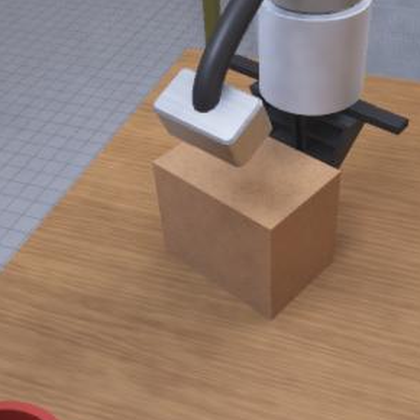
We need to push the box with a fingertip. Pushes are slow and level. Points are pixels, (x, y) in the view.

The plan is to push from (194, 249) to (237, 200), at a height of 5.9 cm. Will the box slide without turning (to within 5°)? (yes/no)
yes
